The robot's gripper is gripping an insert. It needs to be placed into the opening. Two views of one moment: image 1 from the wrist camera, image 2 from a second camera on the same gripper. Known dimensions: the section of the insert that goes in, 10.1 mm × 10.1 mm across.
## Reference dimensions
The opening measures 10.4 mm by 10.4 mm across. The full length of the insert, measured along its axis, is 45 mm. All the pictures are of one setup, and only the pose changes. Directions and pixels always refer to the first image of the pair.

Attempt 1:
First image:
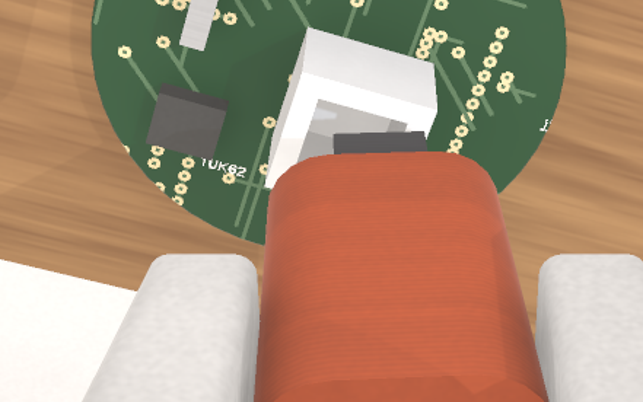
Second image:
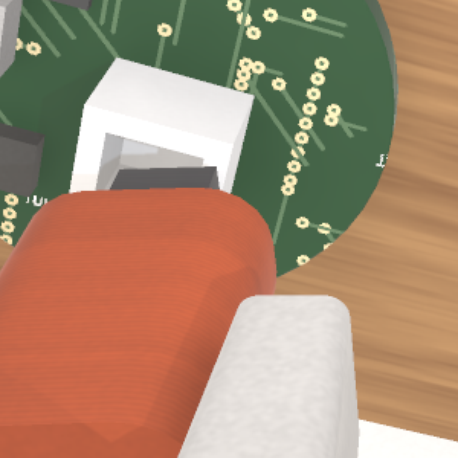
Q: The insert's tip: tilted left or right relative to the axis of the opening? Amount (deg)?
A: 3 degrees left

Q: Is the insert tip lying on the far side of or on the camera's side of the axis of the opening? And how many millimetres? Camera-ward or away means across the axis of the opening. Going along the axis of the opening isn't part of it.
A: 1.5 mm to the far side

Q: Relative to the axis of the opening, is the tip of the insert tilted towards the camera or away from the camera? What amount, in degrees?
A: 1 degree away

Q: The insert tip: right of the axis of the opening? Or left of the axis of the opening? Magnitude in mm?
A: 3.4 mm right

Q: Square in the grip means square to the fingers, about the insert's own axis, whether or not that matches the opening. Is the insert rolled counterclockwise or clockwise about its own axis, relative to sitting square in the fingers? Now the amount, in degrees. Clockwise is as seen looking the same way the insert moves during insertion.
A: 0 degrees
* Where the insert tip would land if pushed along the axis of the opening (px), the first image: (379, 161)

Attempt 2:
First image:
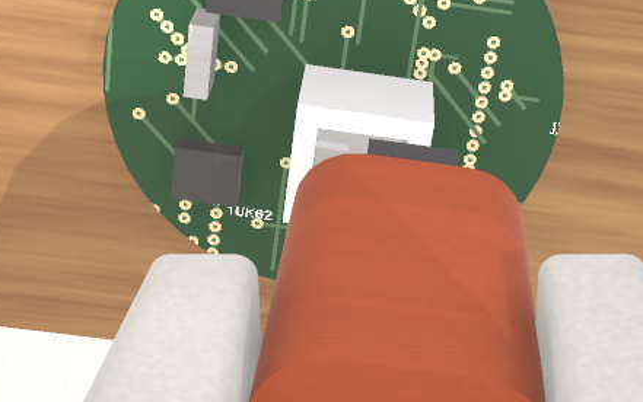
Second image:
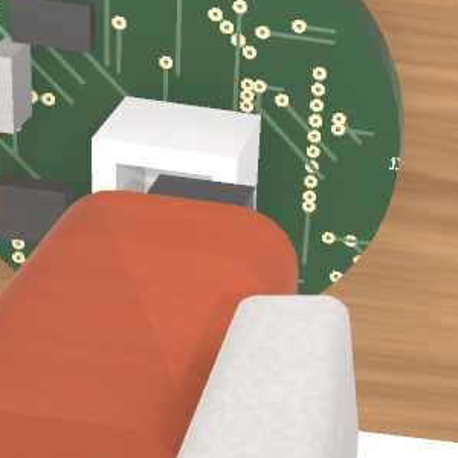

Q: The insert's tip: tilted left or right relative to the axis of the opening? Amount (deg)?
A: 1 degree right

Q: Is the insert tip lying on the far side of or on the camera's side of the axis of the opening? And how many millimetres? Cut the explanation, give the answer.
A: 1.2 mm to the camera's side

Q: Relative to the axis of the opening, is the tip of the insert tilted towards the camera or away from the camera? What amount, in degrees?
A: 0 degrees

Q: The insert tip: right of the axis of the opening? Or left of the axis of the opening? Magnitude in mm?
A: 5.9 mm right

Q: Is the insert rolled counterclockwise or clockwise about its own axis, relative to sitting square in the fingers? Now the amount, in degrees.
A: 8 degrees clockwise
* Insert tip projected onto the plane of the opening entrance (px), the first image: (408, 167)

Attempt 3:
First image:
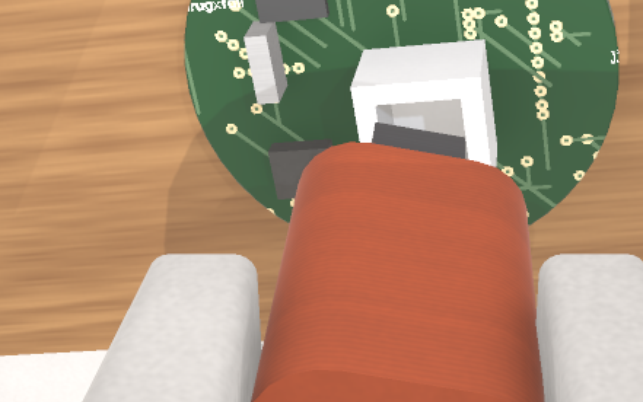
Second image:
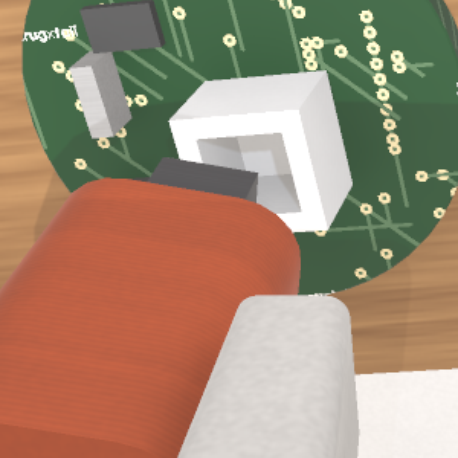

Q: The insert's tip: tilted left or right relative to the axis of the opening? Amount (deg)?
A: 4 degrees left

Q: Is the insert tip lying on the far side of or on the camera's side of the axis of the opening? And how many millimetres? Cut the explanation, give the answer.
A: 2.6 mm to the camera's side

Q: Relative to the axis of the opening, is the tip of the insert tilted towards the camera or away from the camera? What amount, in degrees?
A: 2 degrees towards

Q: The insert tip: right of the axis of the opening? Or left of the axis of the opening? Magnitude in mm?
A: 0.6 mm left

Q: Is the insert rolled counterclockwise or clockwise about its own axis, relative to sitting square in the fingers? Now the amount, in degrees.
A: 10 degrees clockwise
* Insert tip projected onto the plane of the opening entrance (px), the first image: (421, 120)

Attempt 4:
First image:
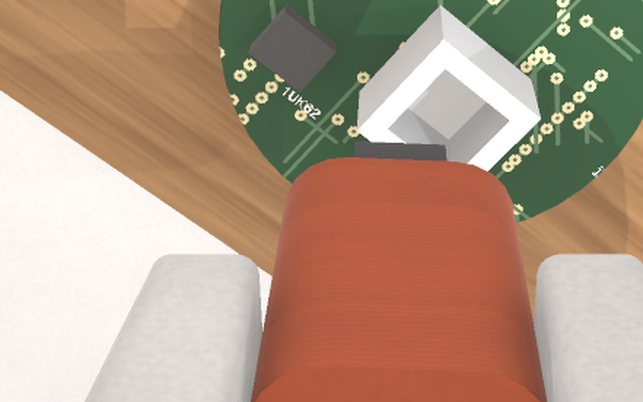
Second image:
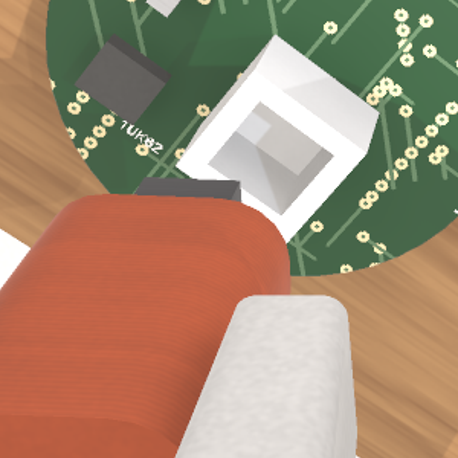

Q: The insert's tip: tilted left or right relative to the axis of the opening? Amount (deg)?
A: 0 degrees

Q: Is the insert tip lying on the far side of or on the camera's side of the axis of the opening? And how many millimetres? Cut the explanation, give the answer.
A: 1.8 mm to the far side

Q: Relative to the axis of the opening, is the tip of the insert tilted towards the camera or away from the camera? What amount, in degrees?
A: 0 degrees

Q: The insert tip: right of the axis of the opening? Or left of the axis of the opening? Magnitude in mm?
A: 6.2 mm left

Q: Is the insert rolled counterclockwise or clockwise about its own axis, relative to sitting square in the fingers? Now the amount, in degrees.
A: 3 degrees clockwise
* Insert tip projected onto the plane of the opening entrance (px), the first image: (398, 140)
